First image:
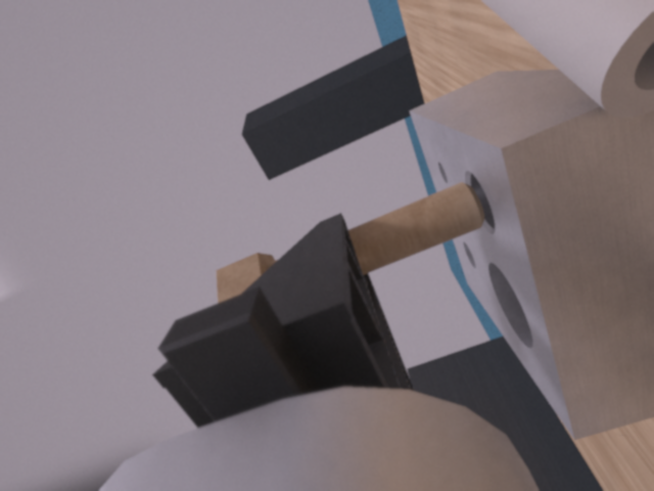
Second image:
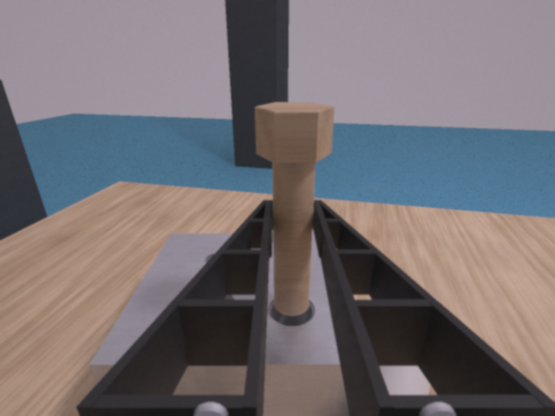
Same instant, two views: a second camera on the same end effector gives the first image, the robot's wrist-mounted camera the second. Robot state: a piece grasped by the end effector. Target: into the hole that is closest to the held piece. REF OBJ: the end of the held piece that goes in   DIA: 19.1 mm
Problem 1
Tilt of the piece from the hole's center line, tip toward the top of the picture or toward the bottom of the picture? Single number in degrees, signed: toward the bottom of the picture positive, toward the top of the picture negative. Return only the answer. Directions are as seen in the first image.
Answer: -0.3

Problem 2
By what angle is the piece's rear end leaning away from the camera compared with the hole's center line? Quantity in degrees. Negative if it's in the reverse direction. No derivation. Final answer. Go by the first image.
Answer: -0.4
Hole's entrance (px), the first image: (479, 202)
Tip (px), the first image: (475, 203)
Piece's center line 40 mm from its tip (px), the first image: (377, 243)
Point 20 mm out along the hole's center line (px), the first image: (428, 223)
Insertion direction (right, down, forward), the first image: [0.91, -0.37, -0.16]
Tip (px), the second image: (291, 306)
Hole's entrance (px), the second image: (291, 308)
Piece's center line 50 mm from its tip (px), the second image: (292, 225)
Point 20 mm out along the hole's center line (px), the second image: (292, 278)
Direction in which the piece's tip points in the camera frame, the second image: [0.00, 0.90, 0.43]
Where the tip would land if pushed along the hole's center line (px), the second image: (291, 307)
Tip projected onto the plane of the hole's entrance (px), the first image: (478, 202)

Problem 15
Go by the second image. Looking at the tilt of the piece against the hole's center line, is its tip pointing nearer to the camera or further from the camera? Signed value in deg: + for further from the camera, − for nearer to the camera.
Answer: 0.5
